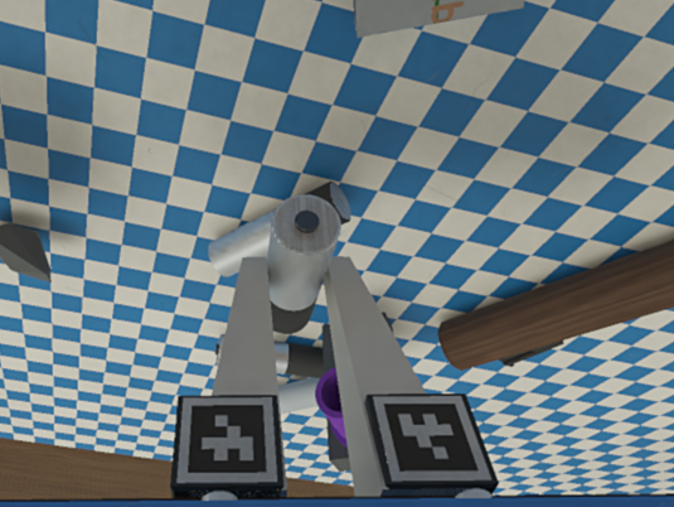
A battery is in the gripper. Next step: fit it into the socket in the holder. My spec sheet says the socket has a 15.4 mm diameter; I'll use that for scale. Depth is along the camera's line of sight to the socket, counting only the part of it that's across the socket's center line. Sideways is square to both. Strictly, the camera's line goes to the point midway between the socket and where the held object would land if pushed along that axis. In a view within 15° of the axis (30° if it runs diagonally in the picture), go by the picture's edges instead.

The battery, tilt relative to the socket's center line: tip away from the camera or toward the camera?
away
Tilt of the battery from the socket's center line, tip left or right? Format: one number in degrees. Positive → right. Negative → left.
-16
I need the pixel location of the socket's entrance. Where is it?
(342, 391)
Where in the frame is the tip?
(286, 310)
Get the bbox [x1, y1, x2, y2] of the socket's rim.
[321, 371, 363, 411]
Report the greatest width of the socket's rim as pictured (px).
44 px
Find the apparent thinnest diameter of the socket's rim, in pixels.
39 px
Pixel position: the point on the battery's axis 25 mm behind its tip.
(294, 274)
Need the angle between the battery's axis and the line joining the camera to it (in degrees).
22°
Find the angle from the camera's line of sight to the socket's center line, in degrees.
30°
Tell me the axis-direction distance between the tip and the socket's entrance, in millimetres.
52.3 mm
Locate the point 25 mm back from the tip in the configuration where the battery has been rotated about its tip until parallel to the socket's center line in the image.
(249, 258)
